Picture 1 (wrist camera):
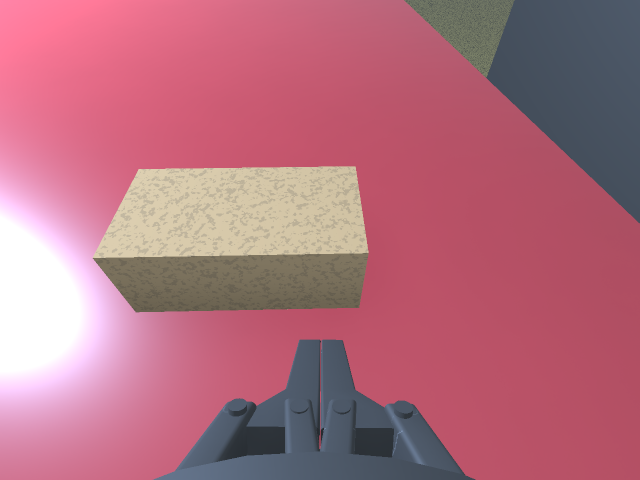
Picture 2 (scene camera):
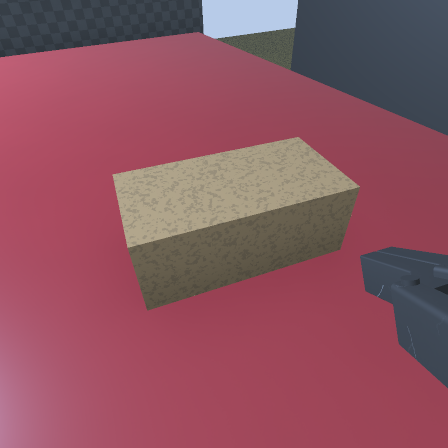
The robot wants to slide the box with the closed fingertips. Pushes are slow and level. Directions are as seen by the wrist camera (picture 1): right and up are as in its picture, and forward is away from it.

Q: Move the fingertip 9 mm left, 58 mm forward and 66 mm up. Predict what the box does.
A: It slides, and turns counterclockwise by about 40° (seen from above).
